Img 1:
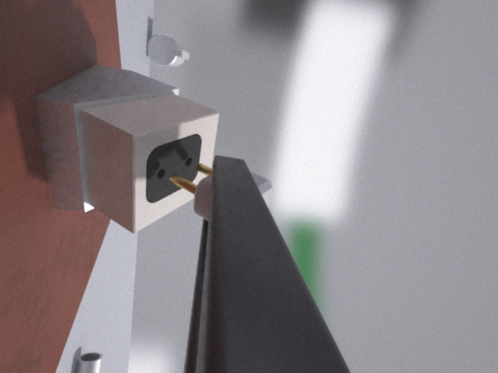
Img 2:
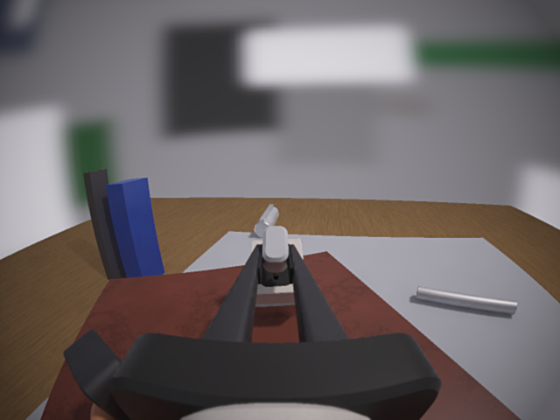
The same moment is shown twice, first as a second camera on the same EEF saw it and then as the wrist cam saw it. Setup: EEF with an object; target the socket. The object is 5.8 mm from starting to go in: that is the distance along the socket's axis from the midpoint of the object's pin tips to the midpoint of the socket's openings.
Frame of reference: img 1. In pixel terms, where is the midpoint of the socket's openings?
(175, 167)
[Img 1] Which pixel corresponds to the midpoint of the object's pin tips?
(186, 171)
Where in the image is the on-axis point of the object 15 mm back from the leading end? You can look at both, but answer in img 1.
(210, 184)
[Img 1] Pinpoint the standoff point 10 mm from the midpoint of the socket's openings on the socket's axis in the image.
(191, 175)
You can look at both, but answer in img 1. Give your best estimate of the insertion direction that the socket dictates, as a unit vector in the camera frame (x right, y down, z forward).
[-0.84, -0.41, 0.36]
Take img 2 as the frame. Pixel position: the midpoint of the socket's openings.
(275, 268)
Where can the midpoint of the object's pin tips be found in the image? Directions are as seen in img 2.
(275, 264)
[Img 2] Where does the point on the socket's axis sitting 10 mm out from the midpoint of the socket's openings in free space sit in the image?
(275, 263)
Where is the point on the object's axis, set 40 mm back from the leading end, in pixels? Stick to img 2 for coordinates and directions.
(275, 242)
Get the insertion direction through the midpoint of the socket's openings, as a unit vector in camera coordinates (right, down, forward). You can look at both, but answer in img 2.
[0.01, 0.61, 0.79]
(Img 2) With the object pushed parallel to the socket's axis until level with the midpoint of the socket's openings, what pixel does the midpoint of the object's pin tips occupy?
(275, 267)
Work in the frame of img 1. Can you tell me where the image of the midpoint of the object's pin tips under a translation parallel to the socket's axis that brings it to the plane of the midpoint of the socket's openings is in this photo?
(177, 167)
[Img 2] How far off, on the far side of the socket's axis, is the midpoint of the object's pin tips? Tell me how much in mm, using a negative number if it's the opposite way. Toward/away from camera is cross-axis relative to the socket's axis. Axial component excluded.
+0.9
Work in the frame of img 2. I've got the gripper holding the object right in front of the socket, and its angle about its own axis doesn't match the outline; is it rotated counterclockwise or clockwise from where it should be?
It's rotated 3.1° clockwise from where it should be.
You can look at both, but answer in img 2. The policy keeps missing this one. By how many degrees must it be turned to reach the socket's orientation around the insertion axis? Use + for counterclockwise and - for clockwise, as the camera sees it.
3.1°
